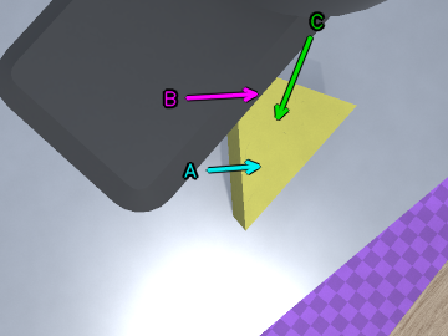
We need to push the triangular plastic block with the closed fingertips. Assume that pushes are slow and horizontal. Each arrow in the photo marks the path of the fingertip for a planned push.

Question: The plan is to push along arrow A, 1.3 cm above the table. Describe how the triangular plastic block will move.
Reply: It slides, and turns counterclockwise by about 25° (seen from above).

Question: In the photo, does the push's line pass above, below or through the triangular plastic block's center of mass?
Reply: Below it

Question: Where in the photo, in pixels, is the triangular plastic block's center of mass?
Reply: (269, 131)

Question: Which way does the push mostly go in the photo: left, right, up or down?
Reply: right
